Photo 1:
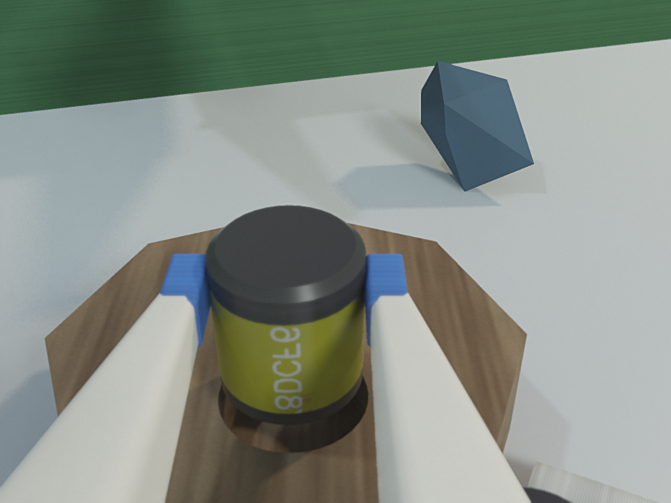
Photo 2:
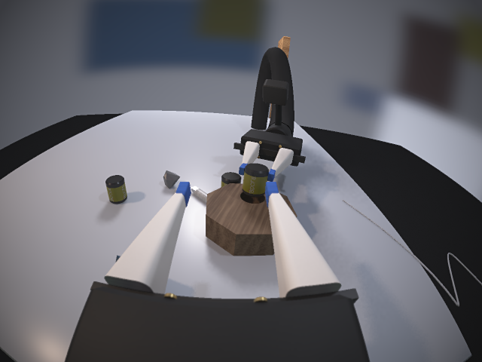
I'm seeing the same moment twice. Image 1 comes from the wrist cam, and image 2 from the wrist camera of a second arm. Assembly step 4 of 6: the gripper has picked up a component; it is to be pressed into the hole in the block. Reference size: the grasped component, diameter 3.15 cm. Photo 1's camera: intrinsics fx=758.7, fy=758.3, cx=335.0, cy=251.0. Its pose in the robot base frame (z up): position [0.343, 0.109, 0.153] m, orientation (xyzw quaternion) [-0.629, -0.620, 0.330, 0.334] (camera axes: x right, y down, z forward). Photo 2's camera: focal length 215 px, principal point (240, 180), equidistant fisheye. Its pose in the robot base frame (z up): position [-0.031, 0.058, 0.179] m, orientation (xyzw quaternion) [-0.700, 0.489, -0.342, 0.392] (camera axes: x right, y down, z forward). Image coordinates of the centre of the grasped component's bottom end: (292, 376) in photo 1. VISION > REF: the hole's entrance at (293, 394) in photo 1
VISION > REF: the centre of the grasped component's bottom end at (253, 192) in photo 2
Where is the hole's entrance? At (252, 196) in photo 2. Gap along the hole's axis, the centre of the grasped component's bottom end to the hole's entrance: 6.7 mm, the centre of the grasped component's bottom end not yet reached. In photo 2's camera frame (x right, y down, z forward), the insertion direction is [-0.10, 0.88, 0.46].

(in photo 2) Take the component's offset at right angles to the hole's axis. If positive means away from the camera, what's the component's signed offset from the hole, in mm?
+1.0 mm
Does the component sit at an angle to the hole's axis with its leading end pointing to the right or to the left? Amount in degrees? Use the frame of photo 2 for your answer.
0°
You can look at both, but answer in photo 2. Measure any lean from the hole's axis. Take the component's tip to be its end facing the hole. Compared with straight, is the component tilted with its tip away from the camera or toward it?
It's tilted with its tip toward the camera.
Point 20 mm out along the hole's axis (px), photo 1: (290, 327)
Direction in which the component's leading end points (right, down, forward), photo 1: [0.00, 0.80, 0.59]
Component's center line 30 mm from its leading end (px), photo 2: (256, 171)
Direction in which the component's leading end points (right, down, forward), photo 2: [-0.11, 0.90, 0.42]
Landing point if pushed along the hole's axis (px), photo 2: (252, 196)
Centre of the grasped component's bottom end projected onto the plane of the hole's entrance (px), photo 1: (293, 397)
